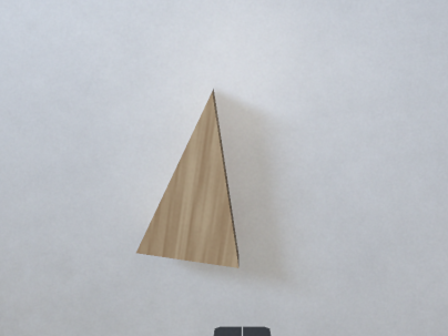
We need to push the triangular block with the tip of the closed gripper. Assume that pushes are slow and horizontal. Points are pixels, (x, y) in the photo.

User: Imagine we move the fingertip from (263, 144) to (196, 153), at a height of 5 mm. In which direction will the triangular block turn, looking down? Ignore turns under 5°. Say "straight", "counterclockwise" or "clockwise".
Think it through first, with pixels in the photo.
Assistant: In the photo, it goes mostly left.
The center of mass is at (196, 202).
The push's line passes above the center of mass.
Pushing left, above the center of mass, turns it counterclockwise.
Answer: counterclockwise
